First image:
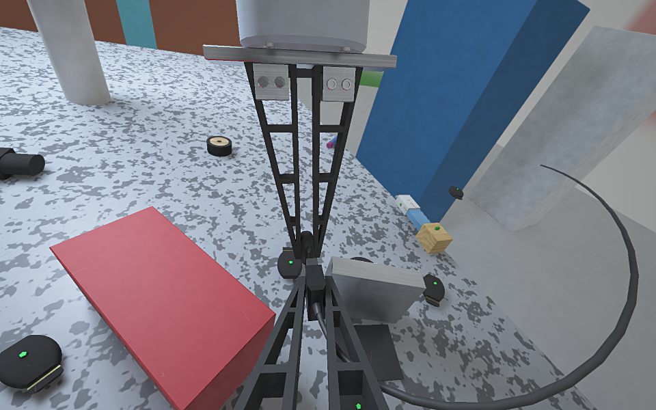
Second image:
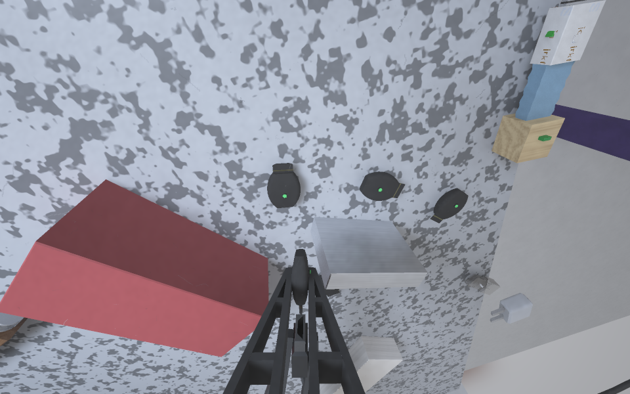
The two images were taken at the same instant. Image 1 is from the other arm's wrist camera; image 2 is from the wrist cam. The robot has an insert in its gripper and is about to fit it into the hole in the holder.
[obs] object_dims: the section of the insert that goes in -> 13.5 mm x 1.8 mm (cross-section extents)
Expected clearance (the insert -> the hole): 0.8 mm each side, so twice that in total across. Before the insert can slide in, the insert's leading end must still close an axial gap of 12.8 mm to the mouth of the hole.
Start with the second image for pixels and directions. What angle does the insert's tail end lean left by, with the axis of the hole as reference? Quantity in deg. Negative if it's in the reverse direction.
1
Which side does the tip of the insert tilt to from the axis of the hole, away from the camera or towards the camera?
towards
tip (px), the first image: [310, 259]
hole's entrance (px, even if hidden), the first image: [311, 272]
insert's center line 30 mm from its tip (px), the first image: [305, 242]
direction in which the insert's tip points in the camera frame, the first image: [0.19, 0.22, -0.96]
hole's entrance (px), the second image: [300, 326]
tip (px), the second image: [300, 308]
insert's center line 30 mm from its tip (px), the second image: [300, 259]
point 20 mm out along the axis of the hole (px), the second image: [300, 298]
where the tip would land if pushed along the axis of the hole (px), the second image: [300, 326]
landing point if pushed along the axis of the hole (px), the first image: [312, 272]
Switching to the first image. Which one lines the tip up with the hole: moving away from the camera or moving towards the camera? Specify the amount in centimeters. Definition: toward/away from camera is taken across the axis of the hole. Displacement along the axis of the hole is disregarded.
0.0 cm
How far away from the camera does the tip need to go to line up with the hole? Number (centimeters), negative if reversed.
0.0
